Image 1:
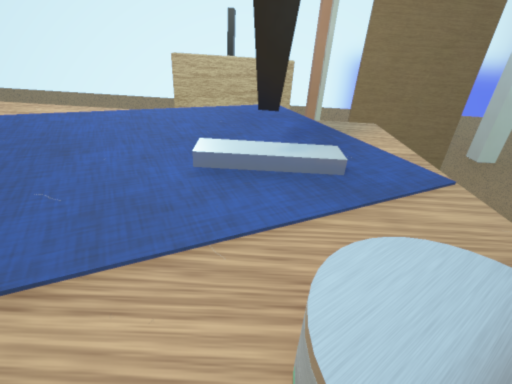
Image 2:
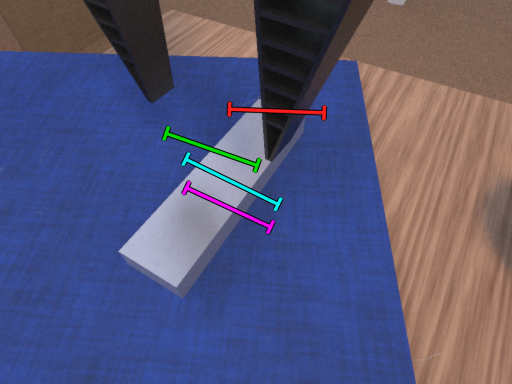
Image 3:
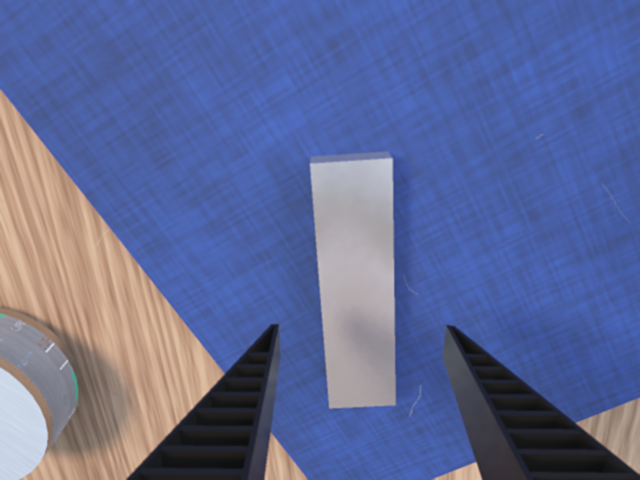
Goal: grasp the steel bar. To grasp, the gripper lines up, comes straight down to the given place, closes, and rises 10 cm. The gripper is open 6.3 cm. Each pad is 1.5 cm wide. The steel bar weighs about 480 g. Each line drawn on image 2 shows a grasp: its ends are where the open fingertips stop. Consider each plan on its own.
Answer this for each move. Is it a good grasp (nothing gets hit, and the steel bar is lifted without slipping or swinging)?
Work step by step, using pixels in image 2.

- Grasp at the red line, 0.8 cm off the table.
Open fingertips: (229, 109) and (324, 112)
Way in: clear.
The fingers overlap it by 0.6 cm from their tips.
They meet a corner or a slope.
That's too steep for friction to hold.
Answer: No

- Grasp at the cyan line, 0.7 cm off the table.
Open fingertips: (185, 159) and (278, 204)
Way in: clear.
The fingers overlap it by 0.7 cm from their tips.
Width at the pads: 3.3 cm
Once gripped, the pads press on it head-on.
Weight: about 480 g
Center of mass: (227, 181), 0.1 cm horizontally from the middle of where it's gripped
The pads can hold that.
Answer: Yes
